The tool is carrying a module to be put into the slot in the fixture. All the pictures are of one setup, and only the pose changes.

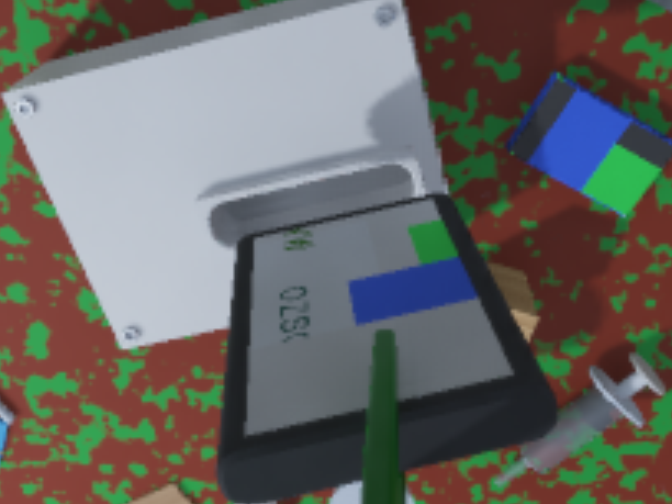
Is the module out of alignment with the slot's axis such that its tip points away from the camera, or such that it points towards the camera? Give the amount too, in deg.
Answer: Away, 3 degrees
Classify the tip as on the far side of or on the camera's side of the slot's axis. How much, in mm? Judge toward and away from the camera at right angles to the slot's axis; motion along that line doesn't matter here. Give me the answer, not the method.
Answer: Camera's side, 4.8 mm
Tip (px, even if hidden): [346, 232]
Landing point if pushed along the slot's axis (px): [350, 198]

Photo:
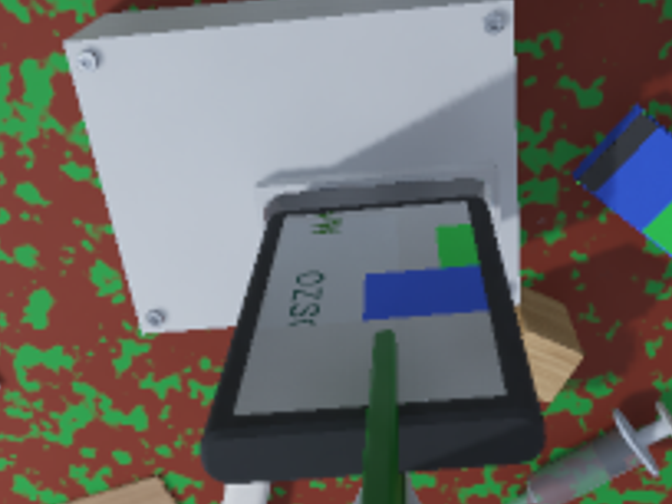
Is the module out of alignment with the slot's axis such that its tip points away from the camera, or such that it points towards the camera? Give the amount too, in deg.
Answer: 0 degrees
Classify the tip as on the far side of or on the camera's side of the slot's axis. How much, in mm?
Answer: 0.0 mm
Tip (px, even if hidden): [377, 222]
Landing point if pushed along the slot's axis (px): [378, 210]

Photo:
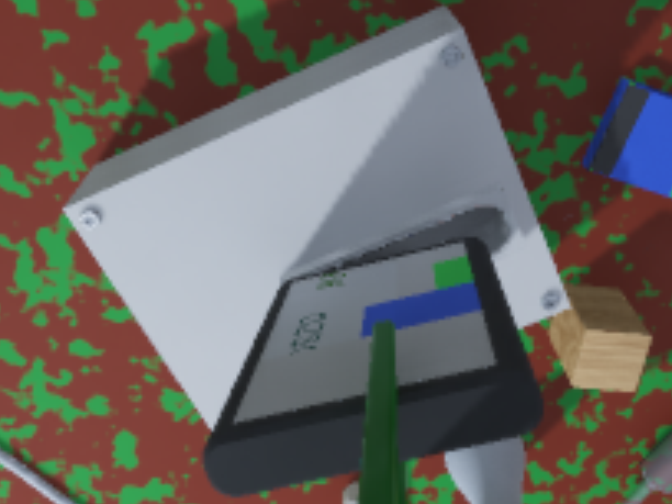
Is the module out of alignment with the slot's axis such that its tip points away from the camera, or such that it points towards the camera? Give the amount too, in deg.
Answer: Away, 11 degrees
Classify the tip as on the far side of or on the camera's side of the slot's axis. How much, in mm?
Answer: Far side, 1.7 mm
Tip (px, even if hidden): [383, 278]
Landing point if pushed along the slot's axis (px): [382, 275]

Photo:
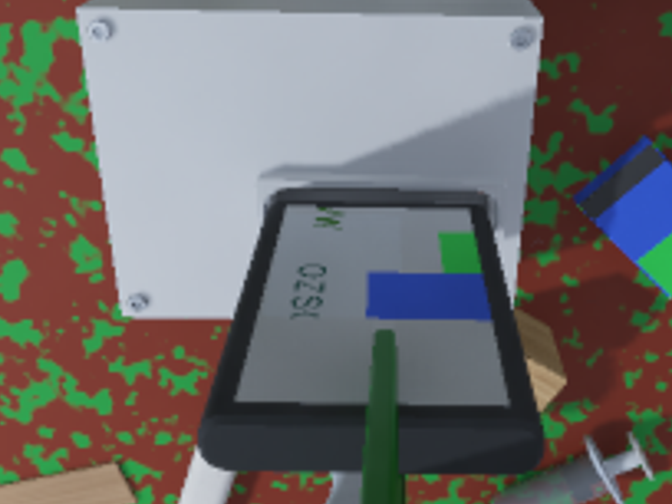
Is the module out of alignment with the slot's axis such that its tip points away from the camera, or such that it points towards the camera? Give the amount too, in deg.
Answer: 0 degrees
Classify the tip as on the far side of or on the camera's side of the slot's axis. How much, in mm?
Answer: Far side, 0.4 mm
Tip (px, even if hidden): [377, 221]
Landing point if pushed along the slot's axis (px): [377, 217]

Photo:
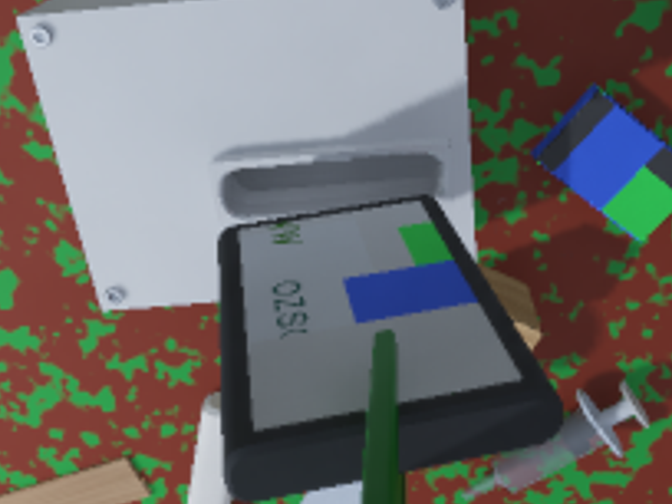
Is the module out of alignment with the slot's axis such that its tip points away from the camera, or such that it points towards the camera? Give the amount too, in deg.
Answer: Away, 3 degrees
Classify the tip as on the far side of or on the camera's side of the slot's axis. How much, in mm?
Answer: Far side, 6.6 mm
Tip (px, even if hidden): [330, 229]
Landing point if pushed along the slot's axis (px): [334, 207]

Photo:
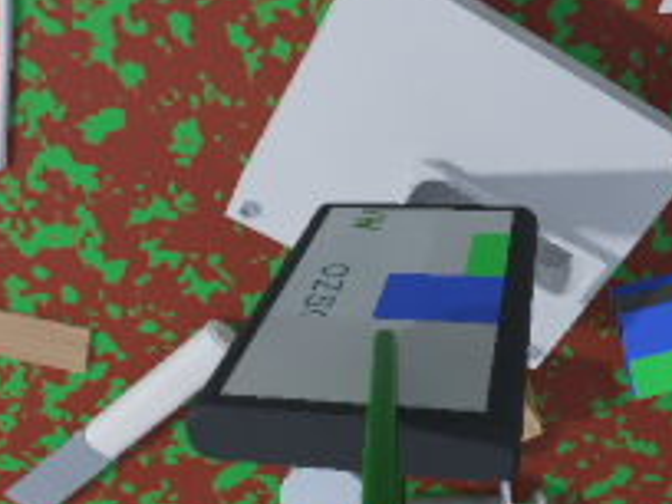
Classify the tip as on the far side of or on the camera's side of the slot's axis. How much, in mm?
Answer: Camera's side, 23.7 mm
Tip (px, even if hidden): [424, 223]
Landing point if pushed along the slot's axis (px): [421, 185]

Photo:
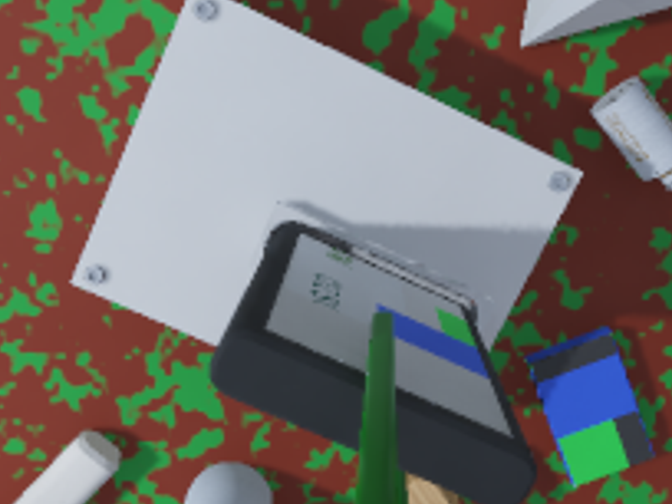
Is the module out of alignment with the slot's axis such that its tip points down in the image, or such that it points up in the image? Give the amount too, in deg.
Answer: 0 degrees
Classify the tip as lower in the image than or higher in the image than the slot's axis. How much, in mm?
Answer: 0.0 mm
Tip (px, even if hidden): [371, 285]
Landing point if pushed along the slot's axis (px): [371, 285]

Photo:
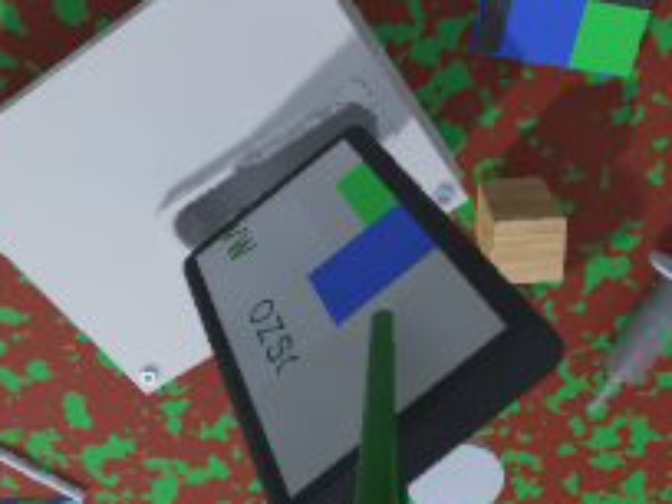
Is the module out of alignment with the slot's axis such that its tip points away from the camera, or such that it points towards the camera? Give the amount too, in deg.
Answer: Towards, 1 degree
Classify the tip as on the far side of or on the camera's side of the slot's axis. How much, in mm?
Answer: Far side, 3.2 mm
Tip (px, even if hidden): [278, 205]
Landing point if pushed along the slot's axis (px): [280, 192]
